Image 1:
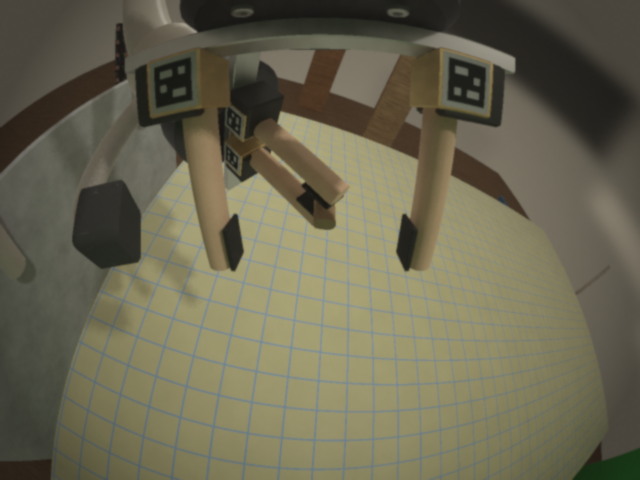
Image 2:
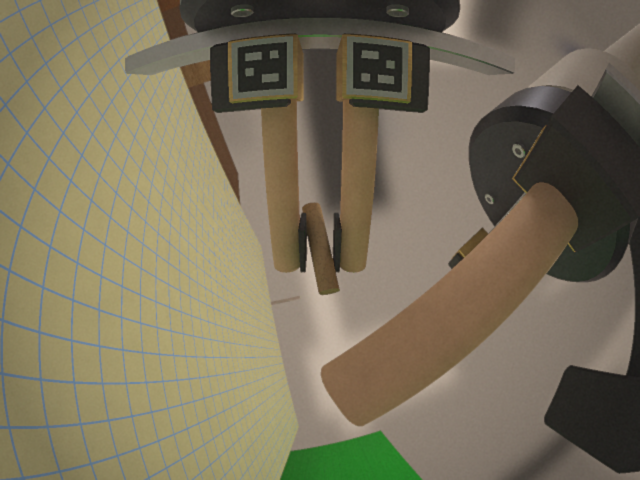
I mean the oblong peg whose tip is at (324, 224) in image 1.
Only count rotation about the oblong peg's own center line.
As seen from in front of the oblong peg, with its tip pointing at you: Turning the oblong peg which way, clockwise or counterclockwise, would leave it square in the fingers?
clockwise

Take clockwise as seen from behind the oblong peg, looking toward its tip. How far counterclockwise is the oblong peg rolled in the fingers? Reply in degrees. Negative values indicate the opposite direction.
-10
